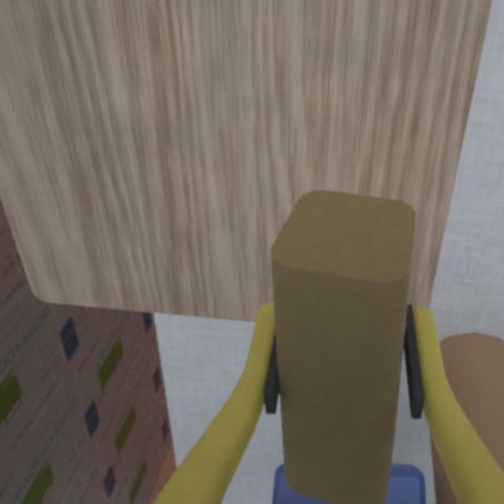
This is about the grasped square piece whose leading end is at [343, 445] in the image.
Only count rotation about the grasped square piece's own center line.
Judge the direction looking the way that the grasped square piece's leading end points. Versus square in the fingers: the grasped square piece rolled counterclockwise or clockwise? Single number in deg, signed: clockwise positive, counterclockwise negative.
12
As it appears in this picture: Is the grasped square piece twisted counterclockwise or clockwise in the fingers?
Clockwise
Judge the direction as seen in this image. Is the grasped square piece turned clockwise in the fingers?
Yes
